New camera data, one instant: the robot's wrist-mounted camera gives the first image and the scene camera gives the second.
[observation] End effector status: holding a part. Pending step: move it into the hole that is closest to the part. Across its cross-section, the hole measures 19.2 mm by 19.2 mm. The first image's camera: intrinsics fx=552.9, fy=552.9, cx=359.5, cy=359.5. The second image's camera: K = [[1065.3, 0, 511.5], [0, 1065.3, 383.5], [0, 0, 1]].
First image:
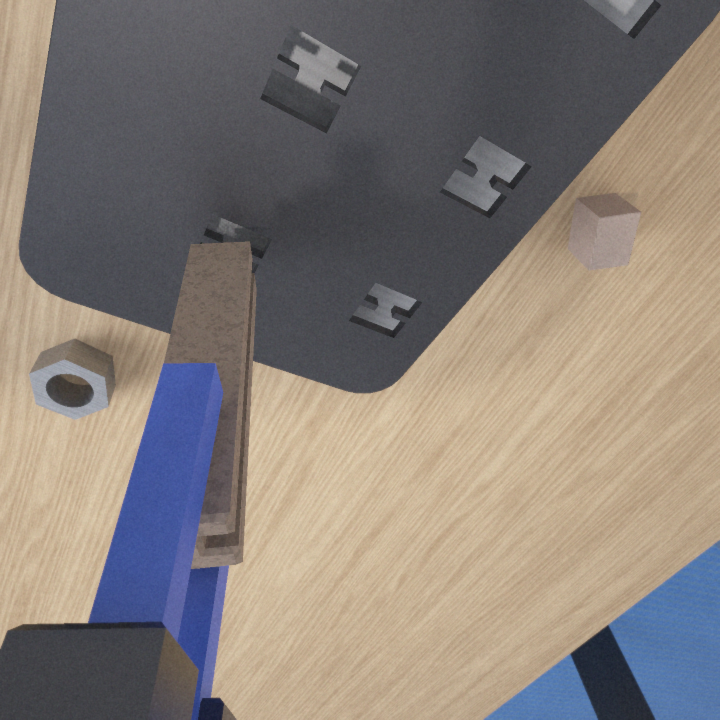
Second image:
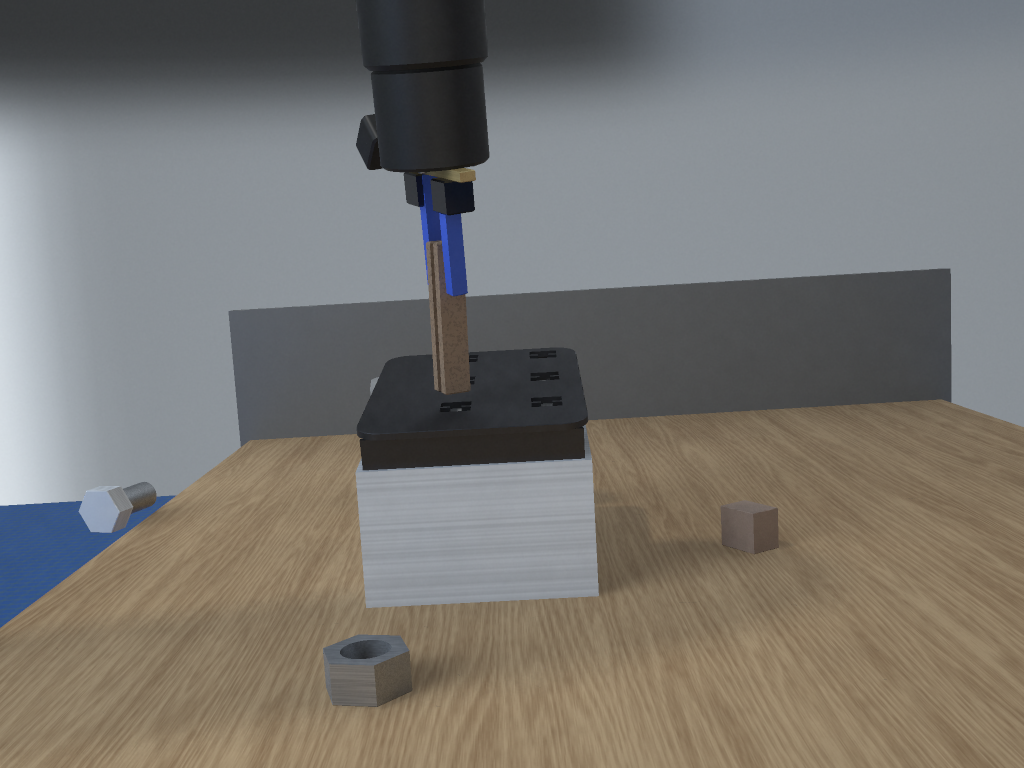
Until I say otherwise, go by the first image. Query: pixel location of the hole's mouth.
(231, 250)
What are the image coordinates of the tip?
(225, 265)
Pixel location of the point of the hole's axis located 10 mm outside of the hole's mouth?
(228, 269)
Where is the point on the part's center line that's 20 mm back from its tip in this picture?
(220, 305)
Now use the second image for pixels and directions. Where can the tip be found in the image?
(452, 391)
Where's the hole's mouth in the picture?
(455, 406)
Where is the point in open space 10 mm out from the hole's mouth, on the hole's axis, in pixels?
(454, 391)
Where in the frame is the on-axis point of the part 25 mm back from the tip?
(450, 351)
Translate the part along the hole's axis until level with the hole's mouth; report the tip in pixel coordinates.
(453, 406)
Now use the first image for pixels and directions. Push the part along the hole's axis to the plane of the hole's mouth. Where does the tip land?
(228, 247)
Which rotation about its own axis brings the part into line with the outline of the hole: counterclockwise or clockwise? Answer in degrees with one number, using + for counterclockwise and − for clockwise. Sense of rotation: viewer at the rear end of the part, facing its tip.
-28
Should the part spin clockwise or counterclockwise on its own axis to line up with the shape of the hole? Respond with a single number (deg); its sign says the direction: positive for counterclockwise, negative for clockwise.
-28
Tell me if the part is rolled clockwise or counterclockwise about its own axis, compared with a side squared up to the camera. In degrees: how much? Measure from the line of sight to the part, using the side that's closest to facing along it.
15° counterclockwise
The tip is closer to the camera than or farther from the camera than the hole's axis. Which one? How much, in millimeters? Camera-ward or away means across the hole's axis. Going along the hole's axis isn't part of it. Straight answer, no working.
1 mm closer
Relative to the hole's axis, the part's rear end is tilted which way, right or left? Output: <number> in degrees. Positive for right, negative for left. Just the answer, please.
2
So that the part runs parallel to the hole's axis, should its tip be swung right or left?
right
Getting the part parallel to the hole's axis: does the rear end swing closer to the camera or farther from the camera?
farther
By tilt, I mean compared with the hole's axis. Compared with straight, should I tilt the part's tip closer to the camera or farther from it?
Closer to the camera.
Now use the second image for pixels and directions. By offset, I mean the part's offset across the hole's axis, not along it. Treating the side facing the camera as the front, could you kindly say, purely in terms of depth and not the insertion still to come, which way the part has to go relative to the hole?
Toward the front
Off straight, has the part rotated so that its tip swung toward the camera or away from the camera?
Toward the camera
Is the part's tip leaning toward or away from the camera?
It's leaning toward the camera.
